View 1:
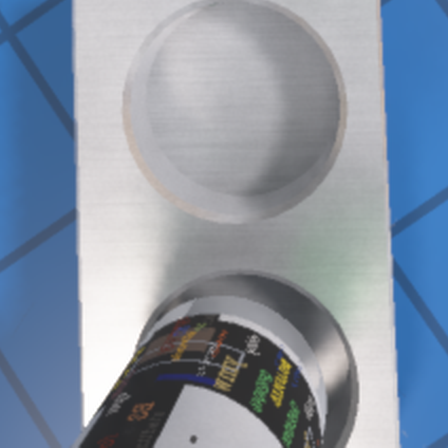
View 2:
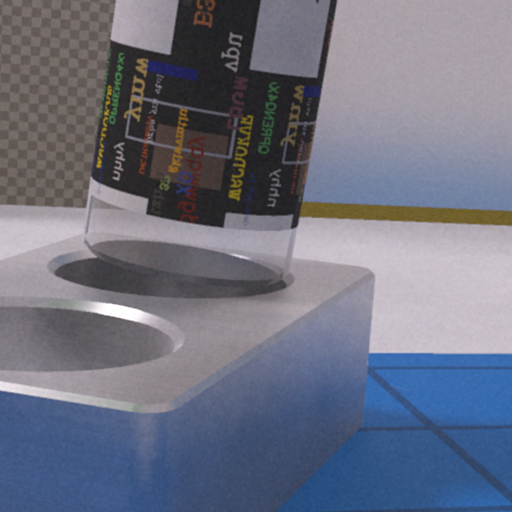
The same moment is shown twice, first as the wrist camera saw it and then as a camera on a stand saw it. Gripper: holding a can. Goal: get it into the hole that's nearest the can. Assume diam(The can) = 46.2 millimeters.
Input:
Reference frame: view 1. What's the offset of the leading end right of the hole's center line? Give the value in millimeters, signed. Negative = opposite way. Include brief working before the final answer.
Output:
Leading end at [229, 391], hole at [243, 386]
Gap along the axis ≈ 2.2 mm
Pushed straight in, it lands at [230, 387]
Its miss has a component of 12.7 px left
Scale that way ≈ 4.25 px/mm
Offset = 12.7 / 4.25 = 3.0 mm
Answer: -3.0
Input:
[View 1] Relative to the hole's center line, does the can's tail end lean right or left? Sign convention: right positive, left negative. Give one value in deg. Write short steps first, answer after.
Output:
Leading end at [229, 391]
20 mm back along its center line: [210, 436]
If it were straight, that would be at [219, 433]
The difference has a component of 7.3 px left
At about 4.73 px/mm, that's 7.3 / 4.73 = 1.5 mm
Its tail end leans asin(1.5 / 20) = 4° that way, so its leading end points right
Answer: -4
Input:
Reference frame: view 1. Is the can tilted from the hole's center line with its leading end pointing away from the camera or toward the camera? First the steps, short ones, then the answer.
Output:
If it were straight, the can would be seen about 24° from end-on
It's seen about 28° from end-on
Its tail end leans 28 - 24 = 4° away from the camera, so its leading end points toward the camera
Answer: toward
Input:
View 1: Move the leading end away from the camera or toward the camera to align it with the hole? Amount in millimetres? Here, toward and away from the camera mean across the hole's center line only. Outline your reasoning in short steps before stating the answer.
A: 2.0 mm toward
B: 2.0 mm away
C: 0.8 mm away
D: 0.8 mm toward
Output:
View 1: leading end at [229, 391], hole at [243, 386]
View 2: leading end at [185, 262], hole at [172, 270]
Let g be the gap along the axis, d the offset away from view 1's camera, and s the offset to the right in view 1
s ≈ -3.0 mm
In view 1 it looks 1.6 mm out along the axis: 0.4 g + 0.92 d + 0.01 s = 1.6
In view 2 it looks 2.0 mm out along the axis: 0.98 g + 0.16 d + 0.12 s = 2.0
Solving: g = 2.3 mm, d = 0.8 mm
Answer: D
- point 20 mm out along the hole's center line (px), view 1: [234, 427]
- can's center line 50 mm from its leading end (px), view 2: [221, 36]
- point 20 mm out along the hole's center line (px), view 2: [176, 181]
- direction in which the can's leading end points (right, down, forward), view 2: [-0.18, 0.96, 0.21]
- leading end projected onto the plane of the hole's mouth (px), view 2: [185, 272]
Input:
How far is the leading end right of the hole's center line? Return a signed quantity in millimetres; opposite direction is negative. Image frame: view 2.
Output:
+2.9
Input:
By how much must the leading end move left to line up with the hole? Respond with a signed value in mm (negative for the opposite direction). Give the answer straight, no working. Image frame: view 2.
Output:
+2.9
